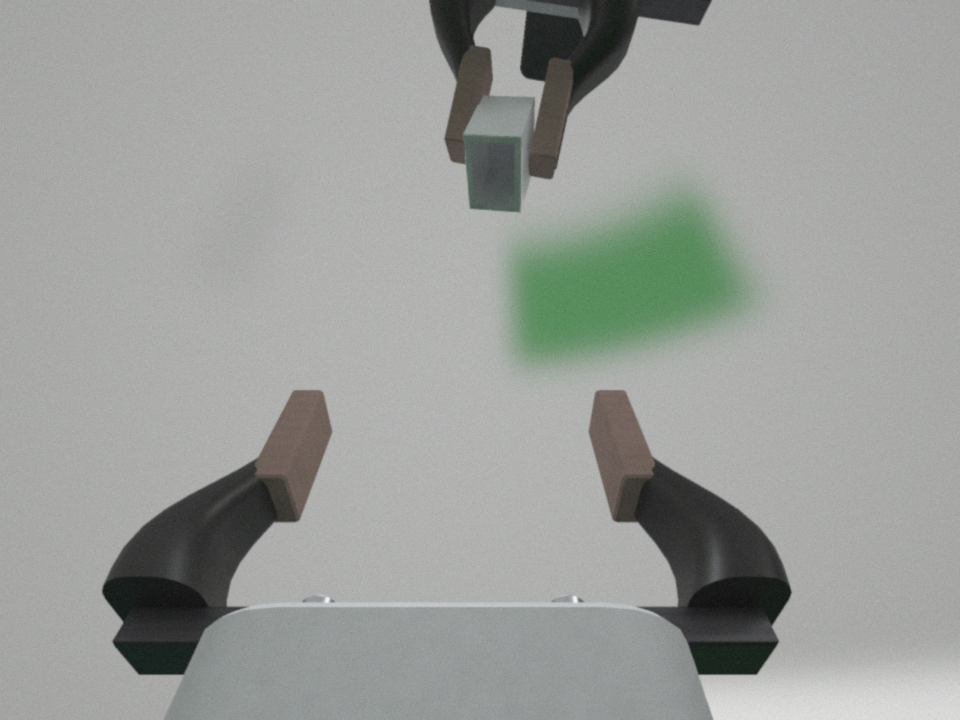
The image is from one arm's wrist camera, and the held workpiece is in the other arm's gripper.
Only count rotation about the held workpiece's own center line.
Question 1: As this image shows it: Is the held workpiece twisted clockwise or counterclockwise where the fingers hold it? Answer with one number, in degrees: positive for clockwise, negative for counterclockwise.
-7.2
